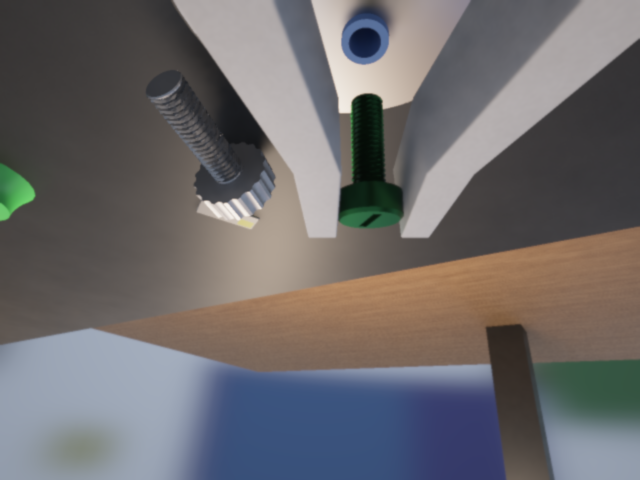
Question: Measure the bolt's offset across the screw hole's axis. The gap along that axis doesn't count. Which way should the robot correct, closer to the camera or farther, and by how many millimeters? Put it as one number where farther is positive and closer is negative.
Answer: -1.6 mm
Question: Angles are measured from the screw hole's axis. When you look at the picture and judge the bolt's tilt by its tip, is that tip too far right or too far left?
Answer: The tip is too far left.
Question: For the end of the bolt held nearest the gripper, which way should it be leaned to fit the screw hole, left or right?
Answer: left
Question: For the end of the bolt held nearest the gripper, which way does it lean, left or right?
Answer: right
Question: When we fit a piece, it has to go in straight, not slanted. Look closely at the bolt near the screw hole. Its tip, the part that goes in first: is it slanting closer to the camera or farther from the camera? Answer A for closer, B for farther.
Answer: A
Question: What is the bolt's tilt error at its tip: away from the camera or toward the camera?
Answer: The tip is off by 16° toward the camera.
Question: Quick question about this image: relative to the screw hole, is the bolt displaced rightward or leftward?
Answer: It's displaced rightward.
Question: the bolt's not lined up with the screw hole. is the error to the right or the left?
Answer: to the right
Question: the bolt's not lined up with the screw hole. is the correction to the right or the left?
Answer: to the left
